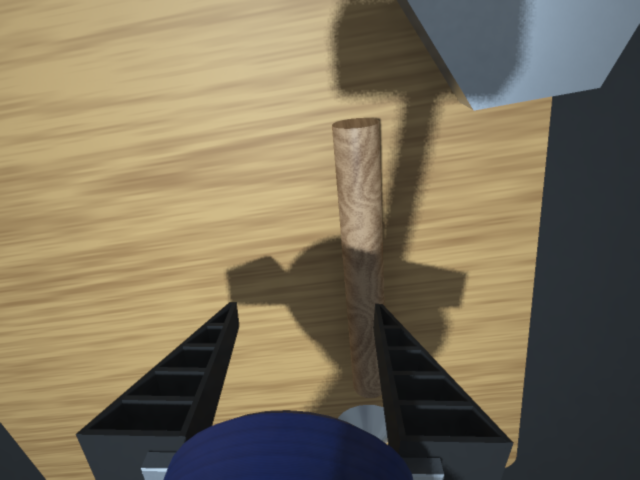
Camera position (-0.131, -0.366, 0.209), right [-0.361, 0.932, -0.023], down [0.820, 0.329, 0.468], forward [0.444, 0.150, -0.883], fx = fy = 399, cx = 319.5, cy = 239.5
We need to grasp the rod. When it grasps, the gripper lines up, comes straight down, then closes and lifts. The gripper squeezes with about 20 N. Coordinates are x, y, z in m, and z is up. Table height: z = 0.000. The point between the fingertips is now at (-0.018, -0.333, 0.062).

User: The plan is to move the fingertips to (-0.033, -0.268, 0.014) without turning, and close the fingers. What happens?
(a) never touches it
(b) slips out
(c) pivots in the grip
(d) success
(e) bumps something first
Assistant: e
